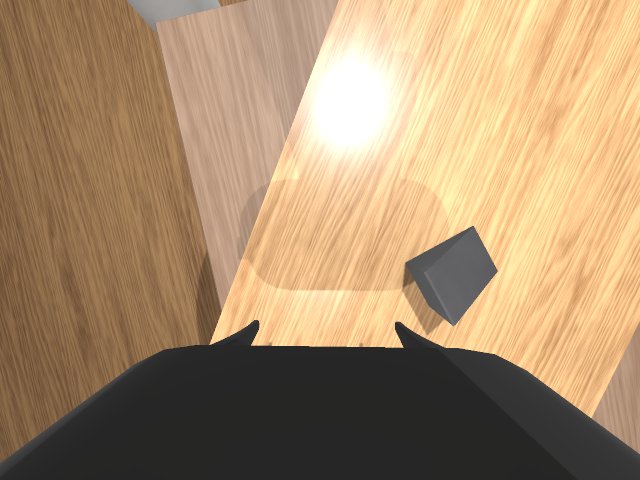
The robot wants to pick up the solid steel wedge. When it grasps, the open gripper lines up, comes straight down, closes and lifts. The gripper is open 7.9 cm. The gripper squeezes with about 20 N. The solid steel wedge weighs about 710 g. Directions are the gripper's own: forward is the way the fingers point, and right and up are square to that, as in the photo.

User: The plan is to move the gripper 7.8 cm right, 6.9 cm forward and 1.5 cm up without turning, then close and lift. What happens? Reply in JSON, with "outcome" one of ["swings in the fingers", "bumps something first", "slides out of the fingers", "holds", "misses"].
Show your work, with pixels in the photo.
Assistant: Open fingertips: (373, 276) and (469, 277)
Their height above the table: 3.1 cm
Way in: clear.
The fingers overlap it by 1.8 cm from their tips.
They meet a corner or a slope.
That's too steep for friction to hold.
Answer: {"outcome": "slides out of the fingers"}
